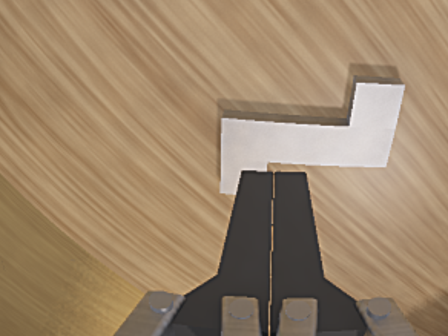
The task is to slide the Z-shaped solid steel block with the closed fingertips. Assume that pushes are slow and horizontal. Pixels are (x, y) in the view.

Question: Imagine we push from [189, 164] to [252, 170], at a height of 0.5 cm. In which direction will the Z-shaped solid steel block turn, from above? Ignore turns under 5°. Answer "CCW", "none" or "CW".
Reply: CCW
